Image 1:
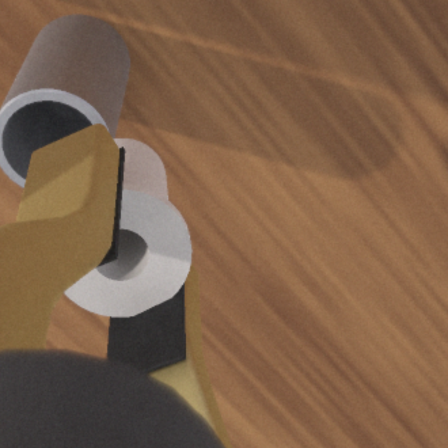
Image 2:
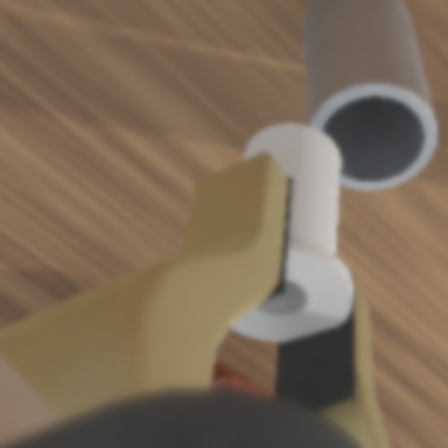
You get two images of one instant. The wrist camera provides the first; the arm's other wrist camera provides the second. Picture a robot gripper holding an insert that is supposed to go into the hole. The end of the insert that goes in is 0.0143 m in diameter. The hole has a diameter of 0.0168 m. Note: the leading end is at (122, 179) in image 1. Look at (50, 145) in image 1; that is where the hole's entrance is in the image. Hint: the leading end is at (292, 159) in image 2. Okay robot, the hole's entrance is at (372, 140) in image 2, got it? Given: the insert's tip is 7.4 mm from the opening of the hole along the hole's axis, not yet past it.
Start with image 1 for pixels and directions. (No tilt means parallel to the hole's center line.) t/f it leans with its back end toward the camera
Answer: true

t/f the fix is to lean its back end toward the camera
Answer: false

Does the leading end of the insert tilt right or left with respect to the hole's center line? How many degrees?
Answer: 2.9° left

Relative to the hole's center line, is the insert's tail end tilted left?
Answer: No

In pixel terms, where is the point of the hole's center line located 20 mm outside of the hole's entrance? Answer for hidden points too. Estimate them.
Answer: (29, 206)

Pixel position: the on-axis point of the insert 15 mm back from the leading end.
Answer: (121, 218)

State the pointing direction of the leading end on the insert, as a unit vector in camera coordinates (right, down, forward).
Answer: [-0.04, -0.34, 0.94]

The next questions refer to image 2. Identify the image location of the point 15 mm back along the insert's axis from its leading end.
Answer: (284, 232)

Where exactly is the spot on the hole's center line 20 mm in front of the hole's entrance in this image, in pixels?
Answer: (384, 220)

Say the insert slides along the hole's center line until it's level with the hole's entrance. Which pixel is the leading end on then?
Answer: (292, 132)

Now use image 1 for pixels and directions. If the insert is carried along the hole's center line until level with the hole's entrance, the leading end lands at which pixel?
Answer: (126, 157)

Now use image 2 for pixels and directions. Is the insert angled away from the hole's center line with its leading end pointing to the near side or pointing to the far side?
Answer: Near side

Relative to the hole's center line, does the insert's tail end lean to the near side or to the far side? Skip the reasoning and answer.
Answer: Far side
